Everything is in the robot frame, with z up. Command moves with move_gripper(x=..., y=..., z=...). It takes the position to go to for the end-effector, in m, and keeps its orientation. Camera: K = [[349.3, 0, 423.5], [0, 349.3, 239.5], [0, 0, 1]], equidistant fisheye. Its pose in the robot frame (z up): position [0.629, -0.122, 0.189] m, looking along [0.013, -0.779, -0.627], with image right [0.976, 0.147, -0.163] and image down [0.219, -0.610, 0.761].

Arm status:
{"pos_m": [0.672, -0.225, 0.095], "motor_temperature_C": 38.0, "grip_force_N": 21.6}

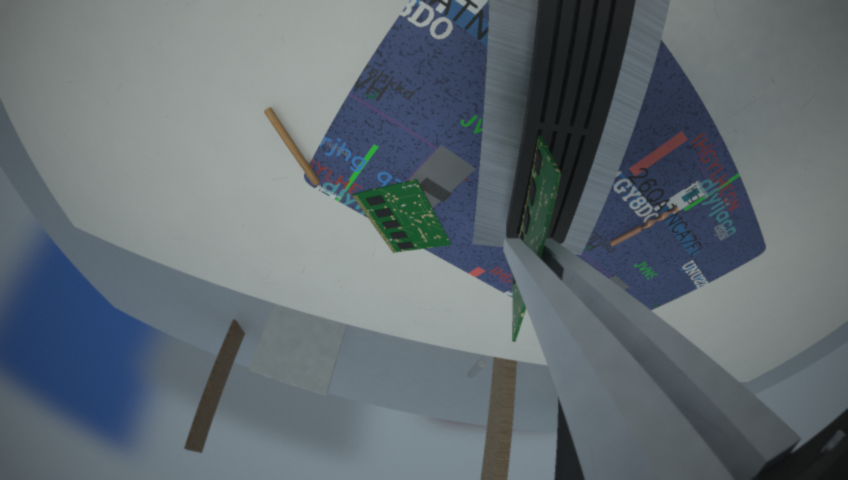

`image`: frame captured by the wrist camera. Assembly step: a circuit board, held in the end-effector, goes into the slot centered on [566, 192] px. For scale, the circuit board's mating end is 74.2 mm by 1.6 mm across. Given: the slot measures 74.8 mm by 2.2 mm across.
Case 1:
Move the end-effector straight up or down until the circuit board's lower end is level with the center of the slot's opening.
move_gripper(x=0.672, y=-0.225, z=0.079)
